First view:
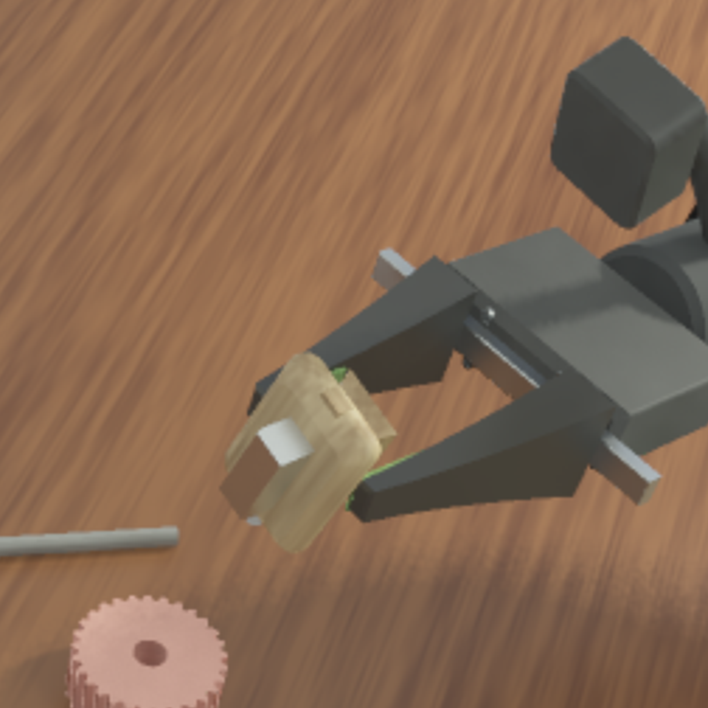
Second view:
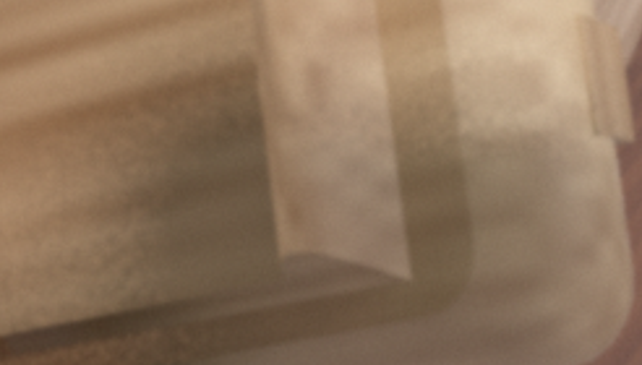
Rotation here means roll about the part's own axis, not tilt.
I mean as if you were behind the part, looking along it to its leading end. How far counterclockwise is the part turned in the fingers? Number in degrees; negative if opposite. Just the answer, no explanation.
16.2

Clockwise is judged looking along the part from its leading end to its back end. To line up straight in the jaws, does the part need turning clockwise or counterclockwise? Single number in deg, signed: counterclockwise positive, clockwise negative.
16.2

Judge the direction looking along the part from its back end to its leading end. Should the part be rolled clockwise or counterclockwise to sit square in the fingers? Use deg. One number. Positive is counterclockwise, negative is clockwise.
-16.2

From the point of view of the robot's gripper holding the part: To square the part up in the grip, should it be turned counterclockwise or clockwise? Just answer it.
clockwise
